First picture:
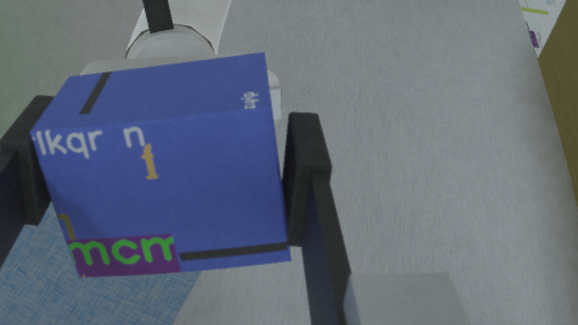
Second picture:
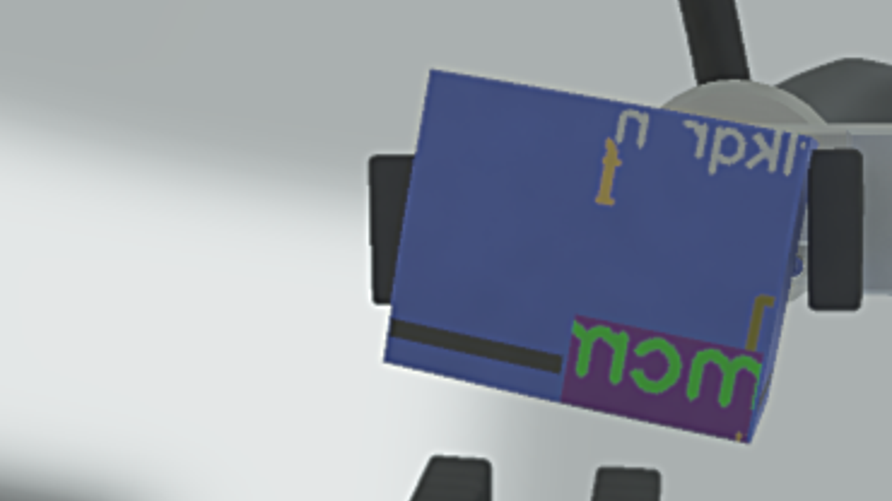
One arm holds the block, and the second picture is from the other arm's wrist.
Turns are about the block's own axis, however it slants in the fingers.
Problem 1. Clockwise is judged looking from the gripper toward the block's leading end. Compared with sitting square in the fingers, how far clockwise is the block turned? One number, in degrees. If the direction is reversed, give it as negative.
-11

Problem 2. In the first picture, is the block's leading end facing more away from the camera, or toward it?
Away

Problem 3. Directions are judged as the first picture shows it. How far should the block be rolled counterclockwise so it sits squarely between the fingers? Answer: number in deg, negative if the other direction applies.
-11

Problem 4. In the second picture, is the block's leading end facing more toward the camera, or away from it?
Toward
